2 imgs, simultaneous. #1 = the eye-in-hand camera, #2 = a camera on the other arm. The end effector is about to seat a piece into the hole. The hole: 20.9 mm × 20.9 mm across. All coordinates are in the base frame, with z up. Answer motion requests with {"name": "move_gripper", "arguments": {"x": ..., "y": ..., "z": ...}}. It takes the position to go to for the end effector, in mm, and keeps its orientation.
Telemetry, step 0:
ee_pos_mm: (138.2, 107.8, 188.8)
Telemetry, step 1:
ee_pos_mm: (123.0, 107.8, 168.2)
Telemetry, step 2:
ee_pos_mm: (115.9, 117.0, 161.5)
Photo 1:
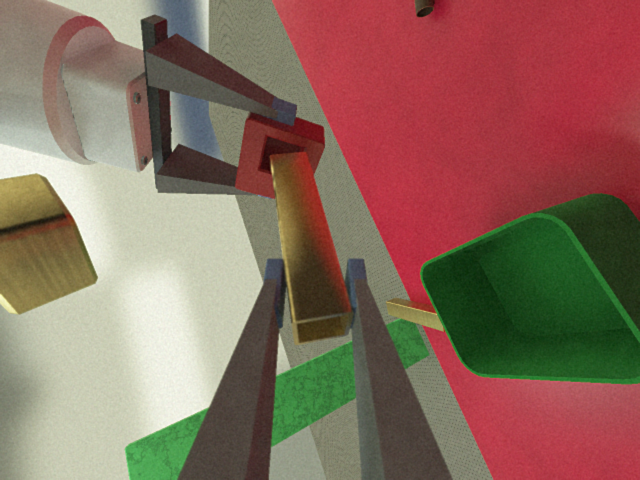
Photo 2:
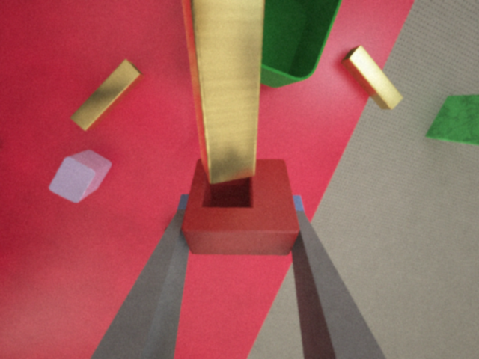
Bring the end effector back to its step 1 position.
{"name": "move_gripper", "arguments": {"x": 123.0, "y": 107.8, "z": 168.2}}
